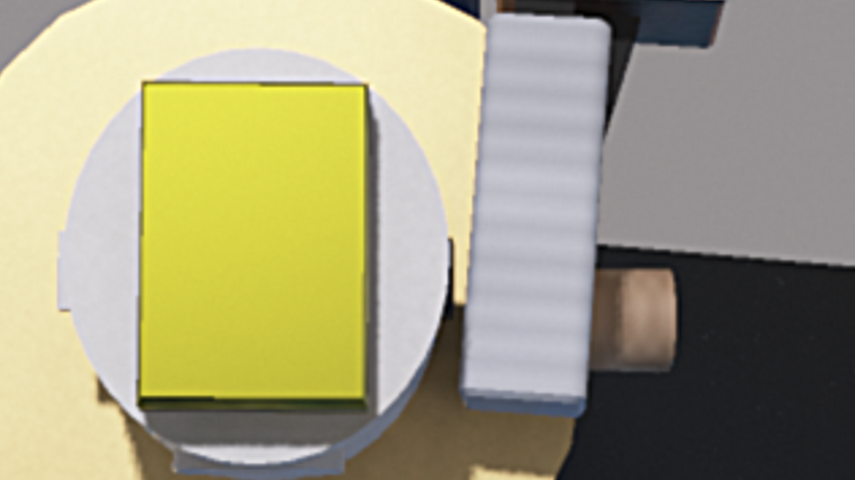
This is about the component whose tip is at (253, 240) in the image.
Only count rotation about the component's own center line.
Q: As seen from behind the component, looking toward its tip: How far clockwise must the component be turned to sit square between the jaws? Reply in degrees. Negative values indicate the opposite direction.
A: -4
